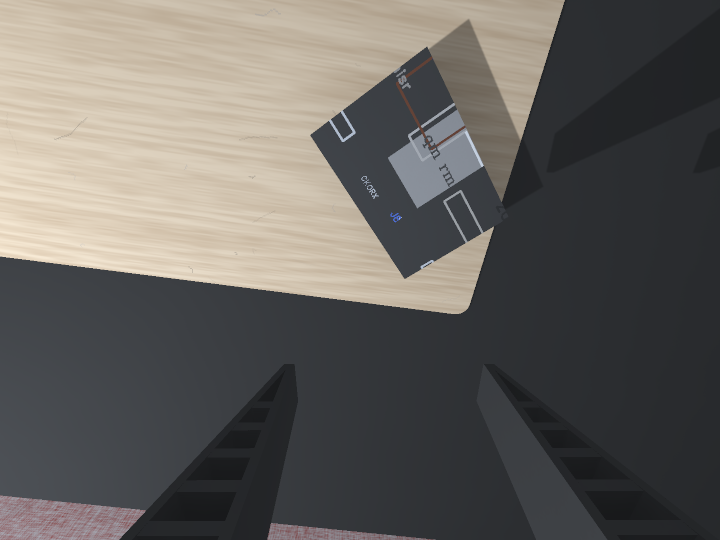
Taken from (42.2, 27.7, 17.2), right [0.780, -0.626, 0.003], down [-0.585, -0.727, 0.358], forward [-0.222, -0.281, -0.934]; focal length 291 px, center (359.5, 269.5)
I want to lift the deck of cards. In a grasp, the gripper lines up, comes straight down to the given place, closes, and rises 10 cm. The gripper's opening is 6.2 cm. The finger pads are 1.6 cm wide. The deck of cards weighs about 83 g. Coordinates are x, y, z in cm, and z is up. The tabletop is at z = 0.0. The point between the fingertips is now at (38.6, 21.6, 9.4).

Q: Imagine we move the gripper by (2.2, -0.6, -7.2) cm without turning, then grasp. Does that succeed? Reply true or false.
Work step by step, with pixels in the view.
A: Open fingertips: (358, 277) and (469, 277)
Their height above the table: 2.2 cm
Way in: clear.
Between the pads: nothing. They close 0.4 cm short of it.
Answer: false
